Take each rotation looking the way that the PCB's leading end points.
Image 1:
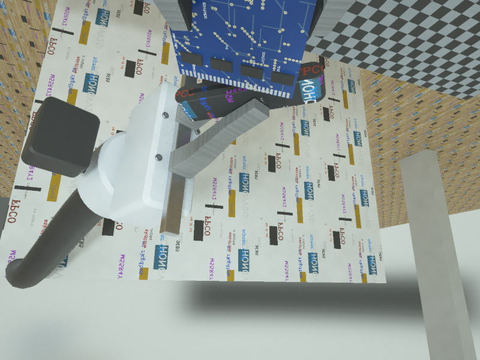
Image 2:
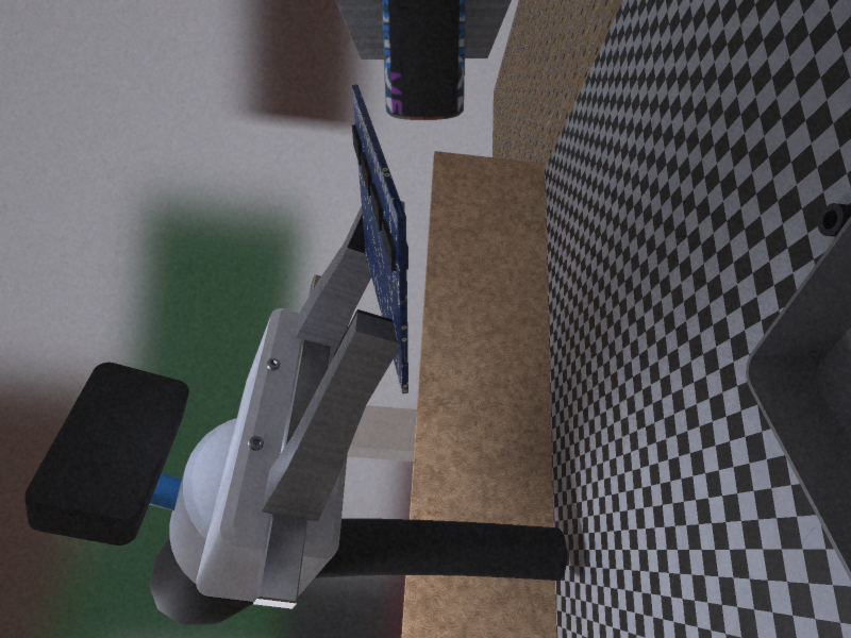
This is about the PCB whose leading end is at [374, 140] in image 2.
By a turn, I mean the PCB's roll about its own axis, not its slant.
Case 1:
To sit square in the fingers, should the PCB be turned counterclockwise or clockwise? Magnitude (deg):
13° counterclockwise
